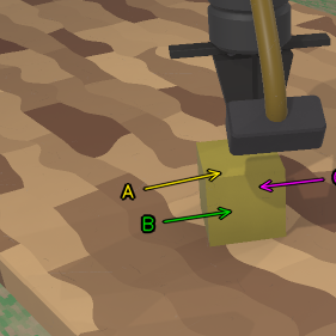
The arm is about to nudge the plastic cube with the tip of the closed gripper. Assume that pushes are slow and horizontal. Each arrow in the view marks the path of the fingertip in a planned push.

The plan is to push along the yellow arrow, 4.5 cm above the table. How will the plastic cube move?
It slides along with almost no turn.
